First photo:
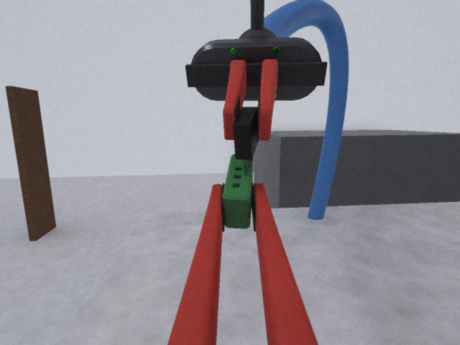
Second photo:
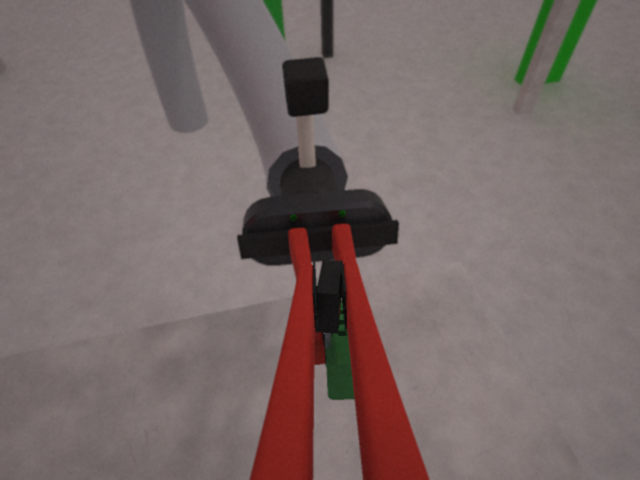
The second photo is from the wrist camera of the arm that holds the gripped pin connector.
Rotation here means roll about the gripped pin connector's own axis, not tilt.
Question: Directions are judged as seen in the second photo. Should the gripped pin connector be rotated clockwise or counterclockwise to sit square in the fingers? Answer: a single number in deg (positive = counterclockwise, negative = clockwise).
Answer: 6

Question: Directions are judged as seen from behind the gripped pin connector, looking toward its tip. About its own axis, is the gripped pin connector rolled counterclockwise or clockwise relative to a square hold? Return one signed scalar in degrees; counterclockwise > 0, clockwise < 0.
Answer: -6

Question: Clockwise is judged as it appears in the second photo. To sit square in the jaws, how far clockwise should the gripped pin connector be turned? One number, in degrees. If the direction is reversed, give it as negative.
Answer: -6

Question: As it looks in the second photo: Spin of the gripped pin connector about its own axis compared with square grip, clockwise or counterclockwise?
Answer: Clockwise
